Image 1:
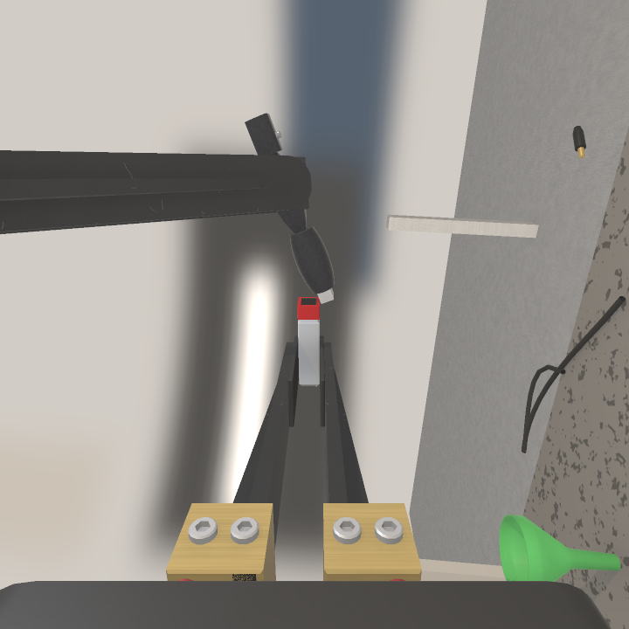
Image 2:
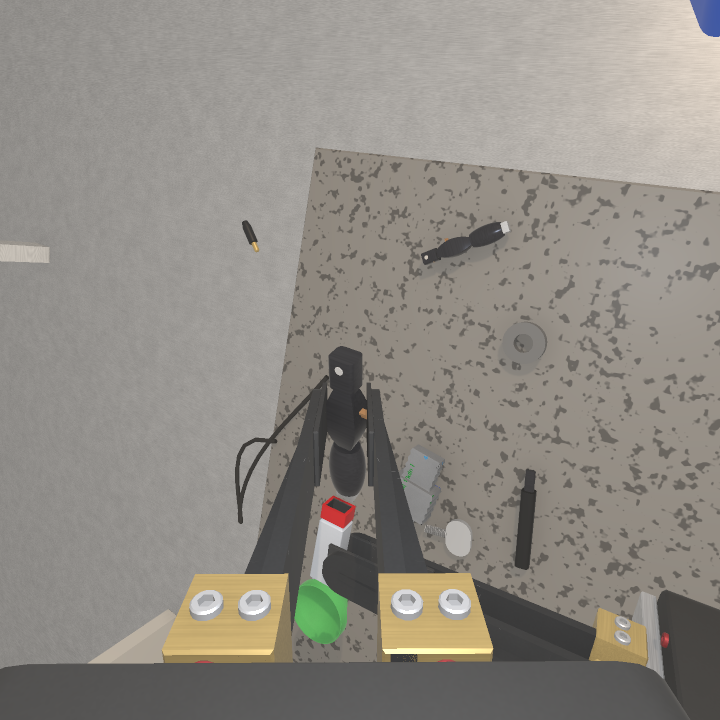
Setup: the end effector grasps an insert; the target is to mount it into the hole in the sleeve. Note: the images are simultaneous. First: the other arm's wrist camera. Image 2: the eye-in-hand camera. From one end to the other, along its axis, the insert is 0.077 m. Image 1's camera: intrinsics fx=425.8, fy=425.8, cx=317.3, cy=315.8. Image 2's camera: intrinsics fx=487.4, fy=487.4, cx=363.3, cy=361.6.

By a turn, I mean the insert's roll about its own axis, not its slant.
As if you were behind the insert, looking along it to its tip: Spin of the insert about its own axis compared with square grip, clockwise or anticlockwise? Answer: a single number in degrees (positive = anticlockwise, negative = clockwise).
-31
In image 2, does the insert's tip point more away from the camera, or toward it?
away
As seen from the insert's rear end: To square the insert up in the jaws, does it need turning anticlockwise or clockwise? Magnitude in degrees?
anticlockwise, 31°
